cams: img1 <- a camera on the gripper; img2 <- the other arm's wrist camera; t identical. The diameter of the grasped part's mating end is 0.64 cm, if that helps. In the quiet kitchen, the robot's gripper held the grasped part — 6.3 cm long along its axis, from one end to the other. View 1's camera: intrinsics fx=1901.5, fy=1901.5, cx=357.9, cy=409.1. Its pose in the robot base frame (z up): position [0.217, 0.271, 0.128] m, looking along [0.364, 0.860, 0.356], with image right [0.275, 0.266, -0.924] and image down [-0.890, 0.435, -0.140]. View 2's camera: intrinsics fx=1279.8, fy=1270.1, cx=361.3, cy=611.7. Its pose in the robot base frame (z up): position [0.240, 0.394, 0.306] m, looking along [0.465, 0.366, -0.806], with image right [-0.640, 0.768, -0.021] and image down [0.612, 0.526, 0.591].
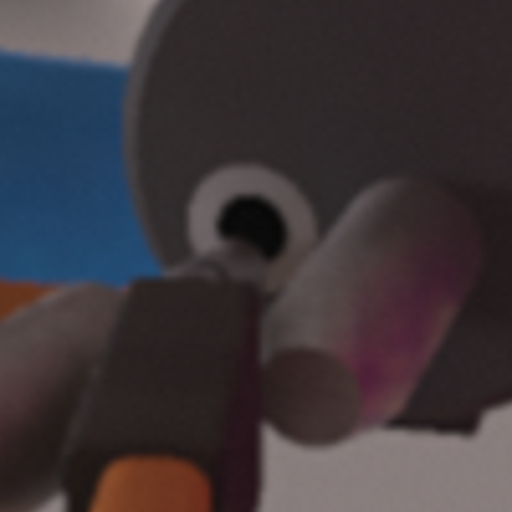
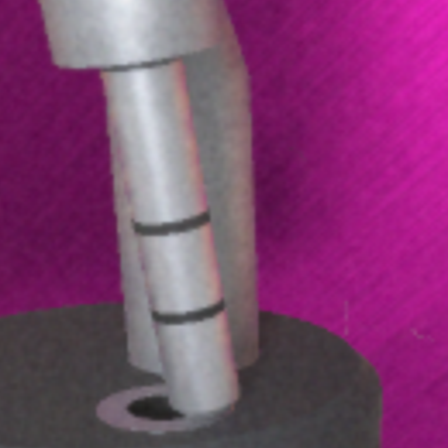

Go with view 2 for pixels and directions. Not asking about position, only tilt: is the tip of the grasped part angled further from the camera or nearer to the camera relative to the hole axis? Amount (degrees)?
further, 2.4°

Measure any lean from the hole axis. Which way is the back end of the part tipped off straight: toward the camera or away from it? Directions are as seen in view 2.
The back end is tipped toward the camera.

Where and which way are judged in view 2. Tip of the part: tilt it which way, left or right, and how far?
6.9° to the left

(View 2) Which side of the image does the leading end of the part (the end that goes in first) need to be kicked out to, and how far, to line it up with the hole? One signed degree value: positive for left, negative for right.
6.9°

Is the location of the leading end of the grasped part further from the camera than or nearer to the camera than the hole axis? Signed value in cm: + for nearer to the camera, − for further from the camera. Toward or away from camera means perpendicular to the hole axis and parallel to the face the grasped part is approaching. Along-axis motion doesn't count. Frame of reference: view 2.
0.19

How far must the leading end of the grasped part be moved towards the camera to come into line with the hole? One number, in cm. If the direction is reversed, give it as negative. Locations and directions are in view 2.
-0.19
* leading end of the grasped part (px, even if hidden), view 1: (240, 269)
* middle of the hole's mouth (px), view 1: (252, 229)
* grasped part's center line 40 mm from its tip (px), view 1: (39, 400)
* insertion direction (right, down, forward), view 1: [0.26, -0.42, 0.87]
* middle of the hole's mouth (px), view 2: (165, 407)
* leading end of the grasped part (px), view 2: (206, 407)
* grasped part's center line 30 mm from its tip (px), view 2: (138, 50)
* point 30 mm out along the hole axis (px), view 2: (139, 48)
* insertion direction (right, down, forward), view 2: [0.00, 0.88, 0.48]
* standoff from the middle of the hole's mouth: 0.04 cm
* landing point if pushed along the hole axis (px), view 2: (207, 412)
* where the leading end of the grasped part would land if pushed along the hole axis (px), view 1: (241, 268)
